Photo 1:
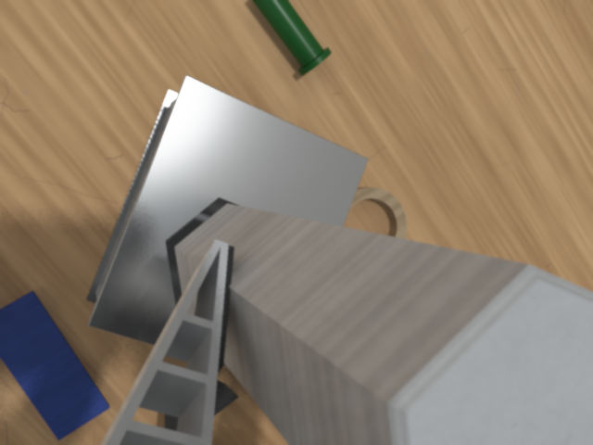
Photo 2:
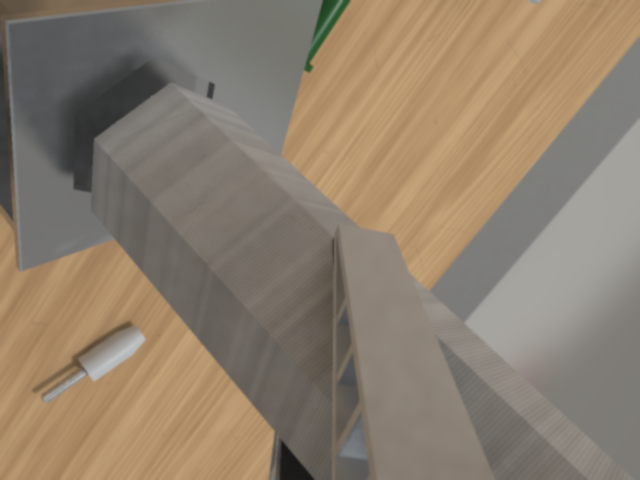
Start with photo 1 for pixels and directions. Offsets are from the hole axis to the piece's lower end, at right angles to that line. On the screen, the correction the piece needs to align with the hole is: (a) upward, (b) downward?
(a) upward
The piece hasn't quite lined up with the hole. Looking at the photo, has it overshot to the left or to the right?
It has overshot to the right.
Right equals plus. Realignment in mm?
-0.8 mm
